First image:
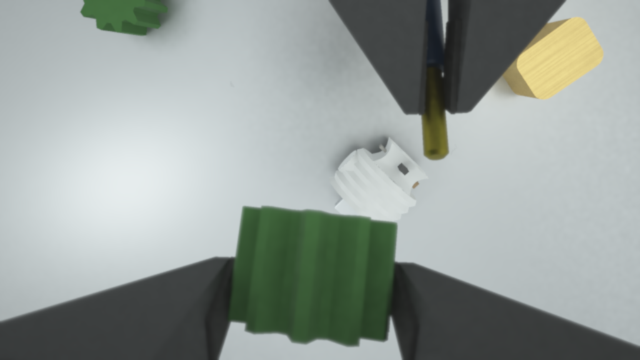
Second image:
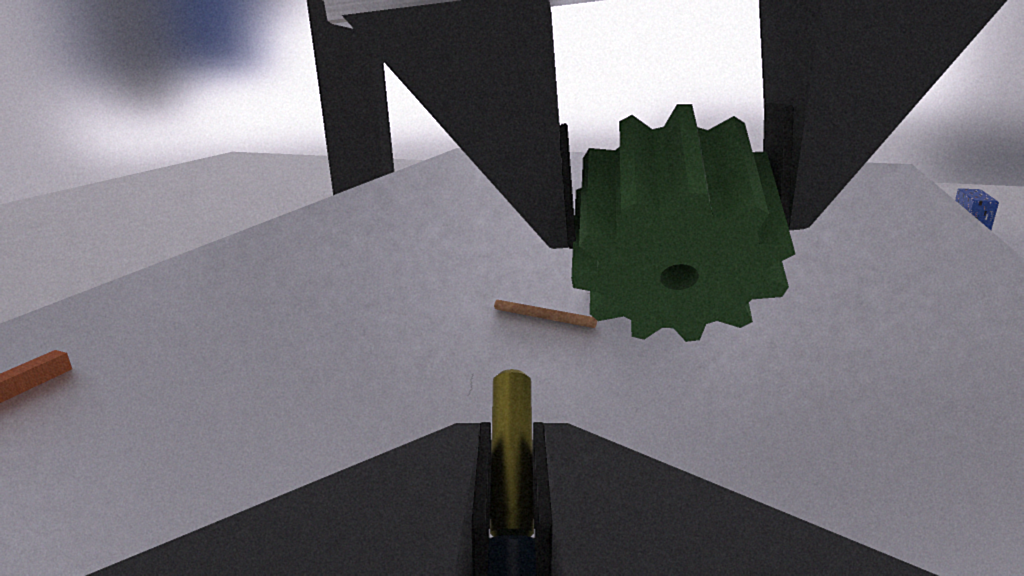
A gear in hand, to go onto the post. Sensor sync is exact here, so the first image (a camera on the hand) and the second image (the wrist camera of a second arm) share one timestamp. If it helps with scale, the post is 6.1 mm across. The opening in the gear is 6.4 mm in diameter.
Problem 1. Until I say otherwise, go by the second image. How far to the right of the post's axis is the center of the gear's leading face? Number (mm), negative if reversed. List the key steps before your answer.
Leading end at (679, 277), post at (511, 374)
Gap along the axis ≈ 16.0 mm
Pushed straight on, it lands at (694, 363)
Its miss has a component of 183.2 px to the right
Scale that way ≈ 6.45 px/mm
Offset = 183.2 / 6.45 = 28.4 mm
Answer: 28.4
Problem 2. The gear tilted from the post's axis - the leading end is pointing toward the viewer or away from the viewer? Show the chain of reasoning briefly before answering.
Leading end at (679, 277)
20 mm back along its center line: (671, 200)
If it were straight, that would be at (663, 188)
The difference has a component of 11.4 px away from the viewer
At about 3.56 px/mm, that's 11.4 / 3.56 = 3.2 mm
Its tail end leans asin(3.2 / 20) = 9° that way, so its leading end points toward the viewer
Answer: toward
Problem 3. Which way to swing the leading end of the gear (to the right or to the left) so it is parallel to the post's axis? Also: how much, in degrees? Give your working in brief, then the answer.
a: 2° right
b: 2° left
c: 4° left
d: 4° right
Leading end at (679, 277)
20 mm back along its center line: (671, 200)
If it were straight, that would be at (663, 188)
The difference has a component of 8.4 px to the right
At about 5.47 px/mm, that's 8.4 / 5.47 = 1.5 mm
Its tail end leans asin(1.5 / 20) = 4° that way, so its leading end points to the left
Answer: d
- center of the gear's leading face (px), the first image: (320, 216)
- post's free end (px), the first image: (436, 157)
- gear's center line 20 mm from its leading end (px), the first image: (310, 304)
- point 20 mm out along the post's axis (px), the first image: (442, 237)
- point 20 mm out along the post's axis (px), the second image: (511, 271)
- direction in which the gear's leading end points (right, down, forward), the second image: [-0.10, 0.74, -0.66]
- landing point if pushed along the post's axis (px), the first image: (322, 153)
